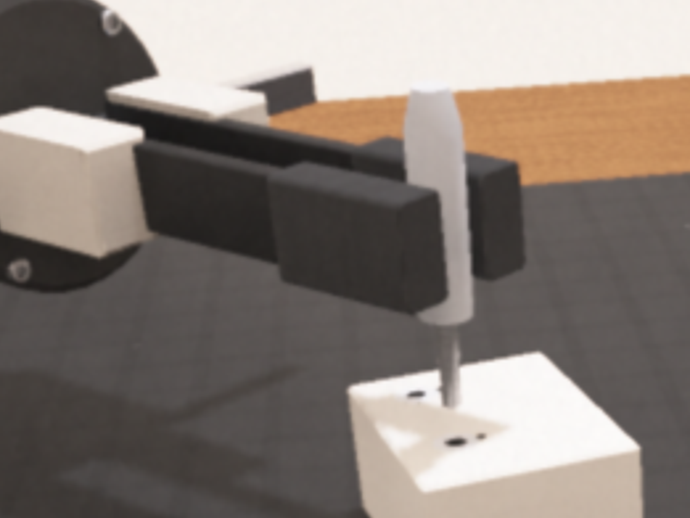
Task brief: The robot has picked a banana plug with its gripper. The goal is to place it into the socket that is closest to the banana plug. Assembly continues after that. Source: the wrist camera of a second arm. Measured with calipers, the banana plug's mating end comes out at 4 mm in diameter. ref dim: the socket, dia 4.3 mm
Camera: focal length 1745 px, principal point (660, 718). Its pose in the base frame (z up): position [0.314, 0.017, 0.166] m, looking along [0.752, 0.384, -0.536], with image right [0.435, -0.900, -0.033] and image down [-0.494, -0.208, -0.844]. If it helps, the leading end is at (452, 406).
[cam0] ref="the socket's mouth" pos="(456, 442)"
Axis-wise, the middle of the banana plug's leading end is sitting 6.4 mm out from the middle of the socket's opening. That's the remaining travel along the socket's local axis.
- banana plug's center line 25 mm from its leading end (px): (443, 277)
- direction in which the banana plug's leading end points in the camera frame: [0.00, 0.83, 0.56]
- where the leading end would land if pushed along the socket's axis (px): (455, 438)
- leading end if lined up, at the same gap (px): (452, 410)

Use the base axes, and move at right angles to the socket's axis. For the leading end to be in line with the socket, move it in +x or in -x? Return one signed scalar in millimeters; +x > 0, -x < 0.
-1.8

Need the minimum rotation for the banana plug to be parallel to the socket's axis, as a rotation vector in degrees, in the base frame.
[-3, 1, 0]

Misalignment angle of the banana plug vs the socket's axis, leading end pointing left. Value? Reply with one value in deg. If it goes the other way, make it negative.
2

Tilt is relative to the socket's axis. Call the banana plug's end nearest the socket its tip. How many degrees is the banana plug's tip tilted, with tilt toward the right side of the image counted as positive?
-2°

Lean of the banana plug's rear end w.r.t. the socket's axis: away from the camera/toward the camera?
toward

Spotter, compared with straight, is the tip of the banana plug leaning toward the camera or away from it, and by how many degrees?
Away from the camera, 2°

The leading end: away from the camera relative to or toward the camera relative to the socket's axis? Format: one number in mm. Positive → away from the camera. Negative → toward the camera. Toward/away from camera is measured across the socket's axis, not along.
2.2

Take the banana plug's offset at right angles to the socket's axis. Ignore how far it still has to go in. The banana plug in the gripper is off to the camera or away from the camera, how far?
Away from the camera, 2.2 mm.

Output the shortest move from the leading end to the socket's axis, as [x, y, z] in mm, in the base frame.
[-1.8, -1.2, 0.0]

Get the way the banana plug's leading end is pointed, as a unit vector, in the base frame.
[0.01, 0.05, -1.00]
